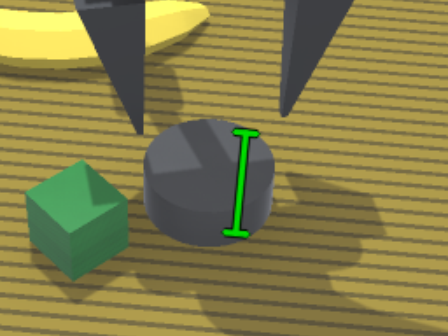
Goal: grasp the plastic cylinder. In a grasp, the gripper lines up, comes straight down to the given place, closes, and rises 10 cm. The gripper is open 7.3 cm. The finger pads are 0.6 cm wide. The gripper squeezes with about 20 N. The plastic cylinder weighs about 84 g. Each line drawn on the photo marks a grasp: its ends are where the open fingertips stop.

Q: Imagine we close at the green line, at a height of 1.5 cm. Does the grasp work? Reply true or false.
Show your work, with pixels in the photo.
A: Open fingertips: (235, 233) and (245, 132)
Way in: clear.
The fingers overlap it by 1.1 cm from their tips.
Width at the pads: 6.1 cm
Once gripped, the pads press on it about 25° from head-on.
Weight: about 84 g
Center of mass: (208, 181), 1.7 cm horizontally from the middle of where it's gripped
The pads can hold that.
Answer: true
